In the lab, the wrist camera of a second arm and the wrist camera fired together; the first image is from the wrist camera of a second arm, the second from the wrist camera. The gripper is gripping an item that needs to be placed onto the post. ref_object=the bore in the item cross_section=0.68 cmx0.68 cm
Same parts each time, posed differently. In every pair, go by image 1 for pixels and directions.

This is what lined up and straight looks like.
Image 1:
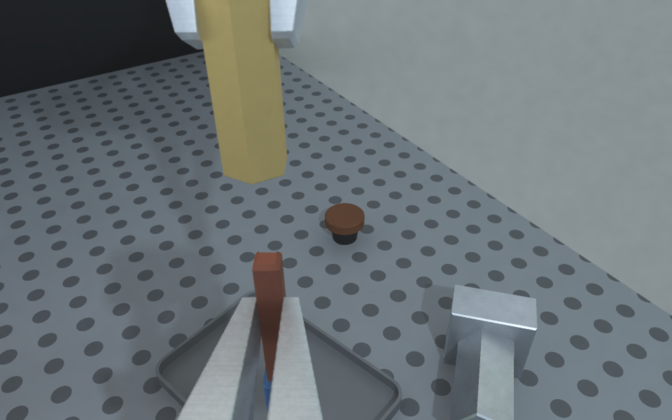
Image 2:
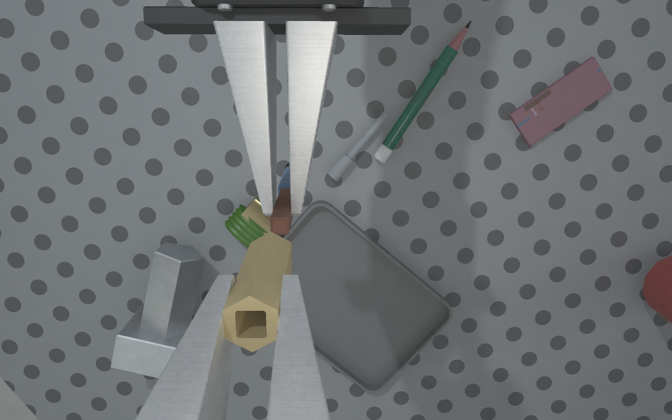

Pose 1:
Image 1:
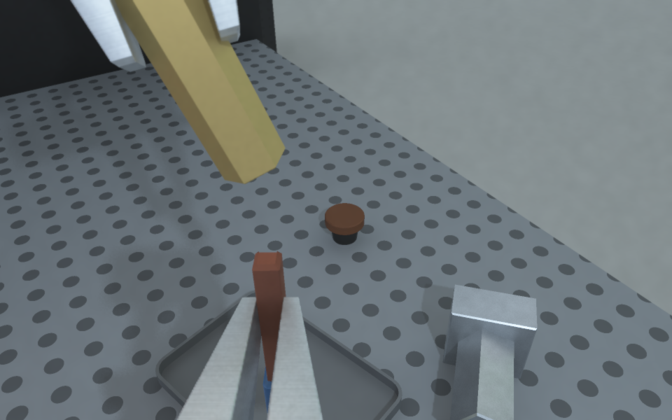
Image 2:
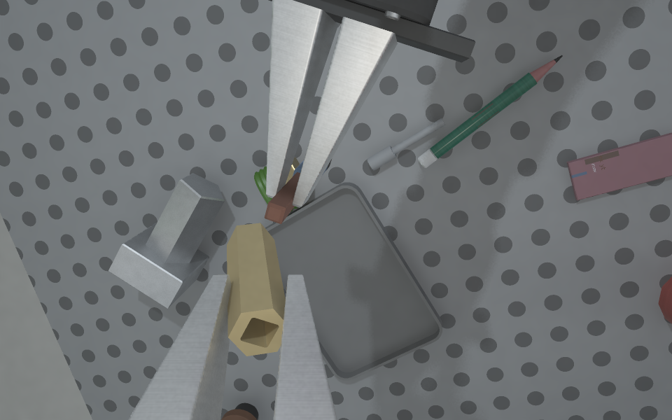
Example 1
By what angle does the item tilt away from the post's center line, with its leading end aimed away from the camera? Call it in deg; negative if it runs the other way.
-4
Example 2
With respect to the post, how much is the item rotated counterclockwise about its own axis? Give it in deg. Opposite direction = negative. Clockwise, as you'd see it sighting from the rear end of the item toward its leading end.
-12
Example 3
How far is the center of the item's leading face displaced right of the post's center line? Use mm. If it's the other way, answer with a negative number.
0
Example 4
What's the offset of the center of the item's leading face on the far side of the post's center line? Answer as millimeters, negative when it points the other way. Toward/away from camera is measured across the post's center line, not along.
0
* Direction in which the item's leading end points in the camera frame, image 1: [0.38, 0.76, 0.53]
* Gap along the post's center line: 25 mm

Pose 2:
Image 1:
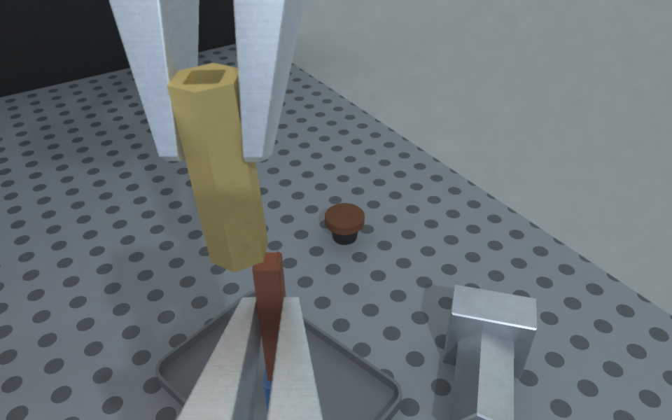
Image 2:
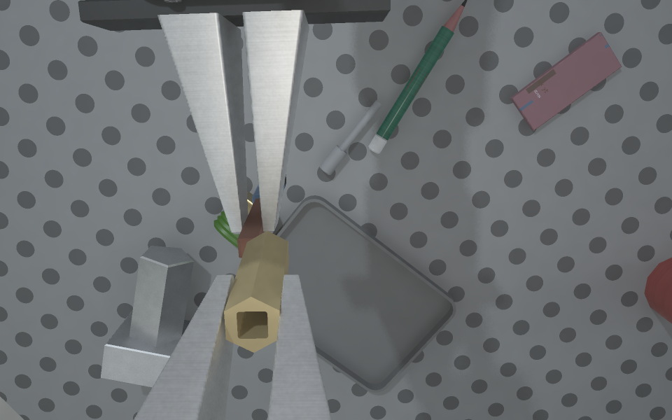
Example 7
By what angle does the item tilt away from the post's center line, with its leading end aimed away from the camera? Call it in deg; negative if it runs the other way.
1
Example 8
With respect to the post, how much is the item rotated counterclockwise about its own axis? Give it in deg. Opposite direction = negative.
-2
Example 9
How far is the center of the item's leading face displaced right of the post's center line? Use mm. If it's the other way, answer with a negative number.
-6
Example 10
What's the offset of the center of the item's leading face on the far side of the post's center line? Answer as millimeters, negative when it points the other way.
2
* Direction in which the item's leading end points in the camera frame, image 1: [0.04, 0.81, 0.59]
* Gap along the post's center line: 1 mm

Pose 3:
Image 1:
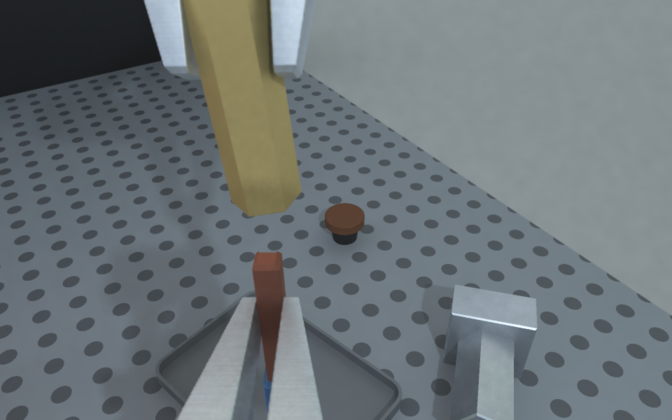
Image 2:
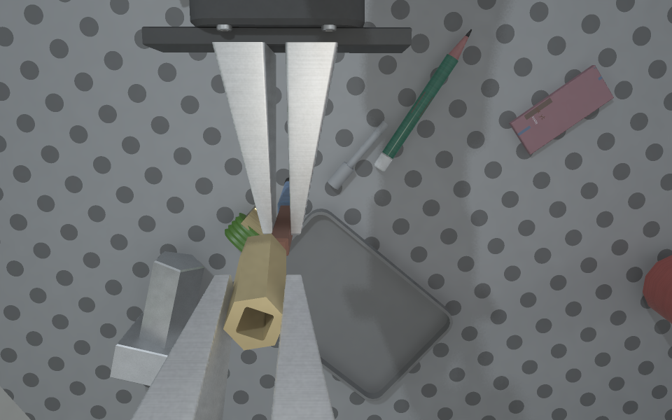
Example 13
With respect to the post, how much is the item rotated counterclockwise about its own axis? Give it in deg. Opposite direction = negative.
-23
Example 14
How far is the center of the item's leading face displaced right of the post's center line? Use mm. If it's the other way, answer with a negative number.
1
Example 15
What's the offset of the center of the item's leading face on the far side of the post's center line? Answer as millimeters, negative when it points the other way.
-7
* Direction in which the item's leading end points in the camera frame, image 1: [0.09, 0.81, 0.58]
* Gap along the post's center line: 21 mm
